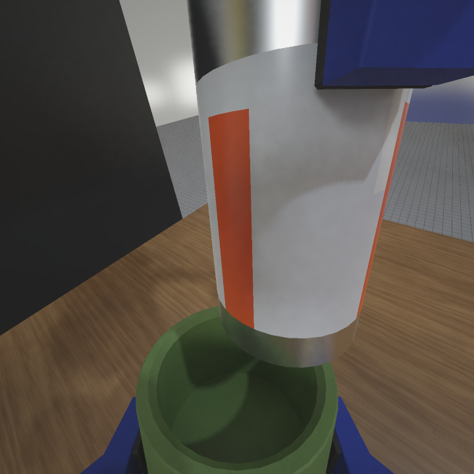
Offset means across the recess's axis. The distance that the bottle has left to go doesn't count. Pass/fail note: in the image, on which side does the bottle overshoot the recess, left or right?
Right
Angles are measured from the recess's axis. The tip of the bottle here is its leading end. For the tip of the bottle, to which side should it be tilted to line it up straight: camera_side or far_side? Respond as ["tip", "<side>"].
["tip", "camera_side"]
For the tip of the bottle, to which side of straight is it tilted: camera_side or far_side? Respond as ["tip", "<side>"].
["tip", "far_side"]
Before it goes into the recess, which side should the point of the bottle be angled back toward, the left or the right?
It should be angled back toward the left.
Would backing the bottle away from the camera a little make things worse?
Yes
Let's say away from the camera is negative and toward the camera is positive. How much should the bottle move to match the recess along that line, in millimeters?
+6.5 mm
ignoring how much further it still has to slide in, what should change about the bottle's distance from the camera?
make it closer
